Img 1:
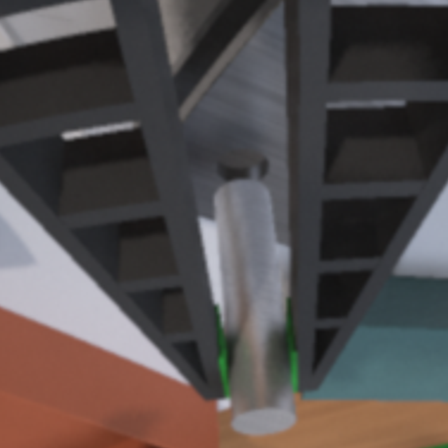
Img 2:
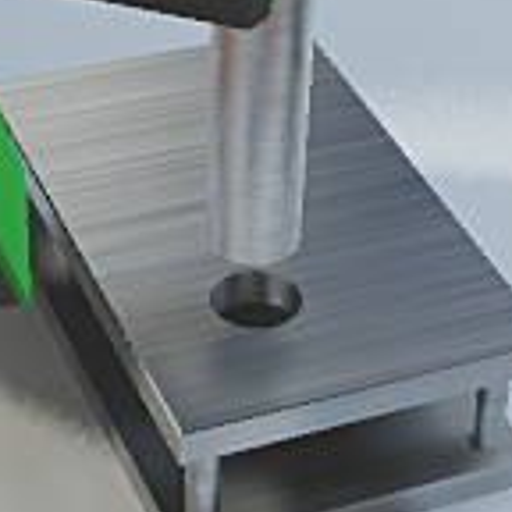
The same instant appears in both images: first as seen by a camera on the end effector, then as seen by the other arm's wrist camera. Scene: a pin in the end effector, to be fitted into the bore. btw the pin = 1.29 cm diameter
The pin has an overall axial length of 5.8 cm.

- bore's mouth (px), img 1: (242, 167)
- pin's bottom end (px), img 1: (242, 197)
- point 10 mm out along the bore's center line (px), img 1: (244, 197)
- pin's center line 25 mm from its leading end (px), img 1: (250, 284)
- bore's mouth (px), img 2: (256, 299)
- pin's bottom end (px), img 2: (252, 238)
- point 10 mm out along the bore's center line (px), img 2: (258, 241)
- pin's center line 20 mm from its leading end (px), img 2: (258, 106)
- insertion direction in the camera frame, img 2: [-0.06, 0.67, 0.74]
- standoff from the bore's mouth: 10.5 mm
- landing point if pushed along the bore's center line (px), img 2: (250, 299)
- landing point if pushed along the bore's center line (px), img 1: (240, 165)

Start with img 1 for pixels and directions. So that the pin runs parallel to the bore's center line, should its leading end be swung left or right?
right

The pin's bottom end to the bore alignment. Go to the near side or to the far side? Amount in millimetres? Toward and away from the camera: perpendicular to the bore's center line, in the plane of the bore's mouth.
0.6 mm to the far side
